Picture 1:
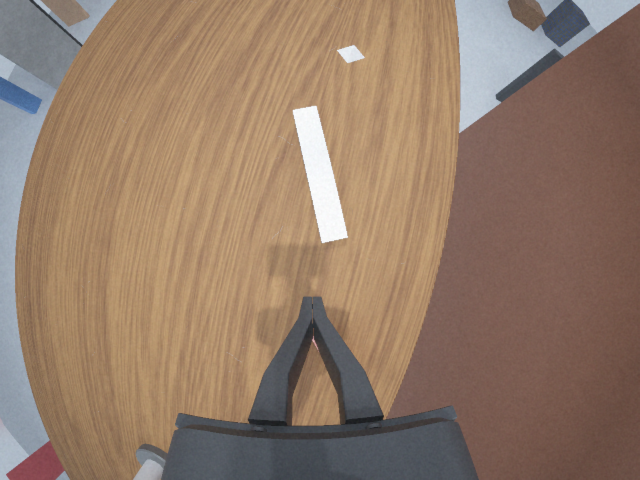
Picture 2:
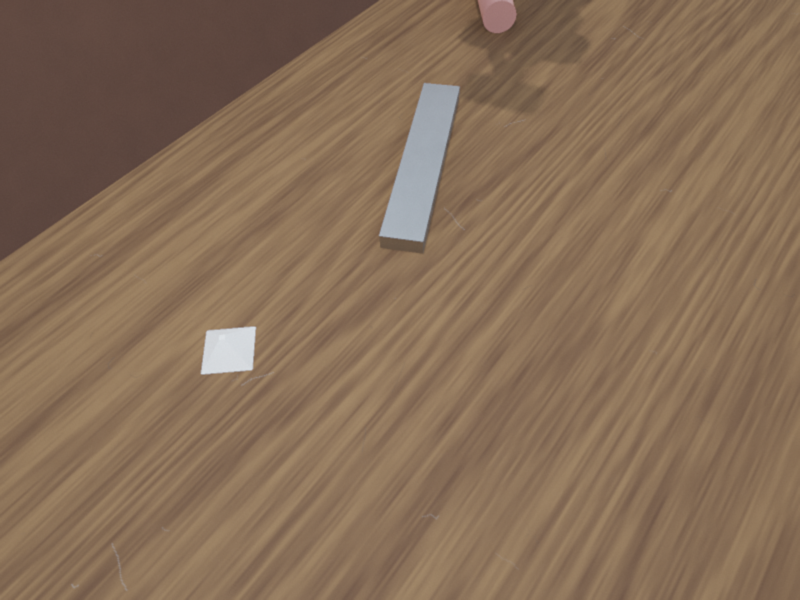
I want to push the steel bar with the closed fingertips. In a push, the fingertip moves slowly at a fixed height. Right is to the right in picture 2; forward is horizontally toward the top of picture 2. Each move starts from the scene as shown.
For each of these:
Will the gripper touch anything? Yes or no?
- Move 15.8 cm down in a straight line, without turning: Yes
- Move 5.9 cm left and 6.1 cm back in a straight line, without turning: No
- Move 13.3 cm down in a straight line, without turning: No
